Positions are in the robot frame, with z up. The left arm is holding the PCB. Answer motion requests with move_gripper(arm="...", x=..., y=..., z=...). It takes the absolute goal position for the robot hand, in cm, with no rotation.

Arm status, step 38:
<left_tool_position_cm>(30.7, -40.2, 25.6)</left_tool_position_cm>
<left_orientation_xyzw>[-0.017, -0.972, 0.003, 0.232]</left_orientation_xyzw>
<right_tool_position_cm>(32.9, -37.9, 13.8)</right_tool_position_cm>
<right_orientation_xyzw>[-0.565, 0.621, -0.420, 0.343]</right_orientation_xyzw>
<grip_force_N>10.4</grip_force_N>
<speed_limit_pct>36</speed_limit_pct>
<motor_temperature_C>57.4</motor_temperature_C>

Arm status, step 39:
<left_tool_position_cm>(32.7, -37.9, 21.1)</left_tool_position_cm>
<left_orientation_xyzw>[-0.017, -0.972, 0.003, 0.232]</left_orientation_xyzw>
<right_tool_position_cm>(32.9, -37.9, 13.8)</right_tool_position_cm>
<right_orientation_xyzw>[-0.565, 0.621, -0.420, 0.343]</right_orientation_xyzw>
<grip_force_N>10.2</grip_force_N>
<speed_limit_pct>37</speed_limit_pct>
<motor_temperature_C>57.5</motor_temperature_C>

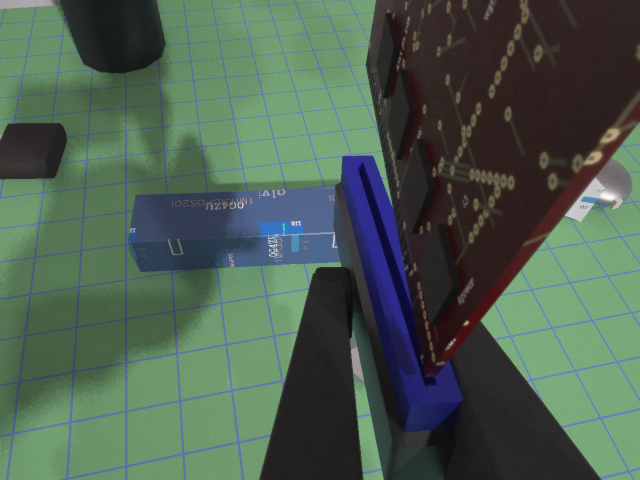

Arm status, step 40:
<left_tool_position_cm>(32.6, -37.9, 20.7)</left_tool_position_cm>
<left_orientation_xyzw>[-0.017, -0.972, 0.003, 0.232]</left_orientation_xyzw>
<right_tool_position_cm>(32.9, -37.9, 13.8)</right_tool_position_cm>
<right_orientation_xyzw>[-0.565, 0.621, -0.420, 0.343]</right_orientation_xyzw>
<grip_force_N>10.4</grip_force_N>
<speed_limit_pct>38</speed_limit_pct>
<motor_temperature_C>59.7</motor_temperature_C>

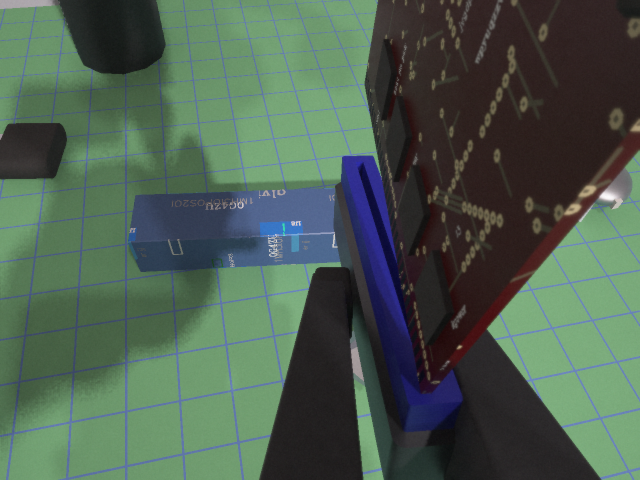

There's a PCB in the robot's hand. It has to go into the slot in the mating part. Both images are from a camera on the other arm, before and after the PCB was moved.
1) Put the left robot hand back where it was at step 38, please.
move_gripper(arm="left", x=30.7, y=-40.2, z=25.6)
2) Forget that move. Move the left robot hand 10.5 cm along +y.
move_gripper(arm="left", x=32.6, y=-27.4, z=20.7)
